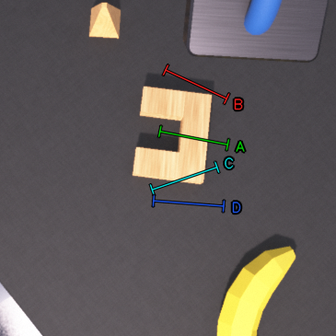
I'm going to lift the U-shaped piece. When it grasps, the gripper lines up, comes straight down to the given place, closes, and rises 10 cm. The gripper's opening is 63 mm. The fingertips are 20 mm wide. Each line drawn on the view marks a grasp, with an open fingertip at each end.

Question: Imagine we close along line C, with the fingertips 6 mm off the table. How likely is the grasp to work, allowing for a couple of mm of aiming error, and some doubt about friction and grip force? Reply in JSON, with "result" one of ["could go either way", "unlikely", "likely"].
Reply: {"result": "unlikely"}
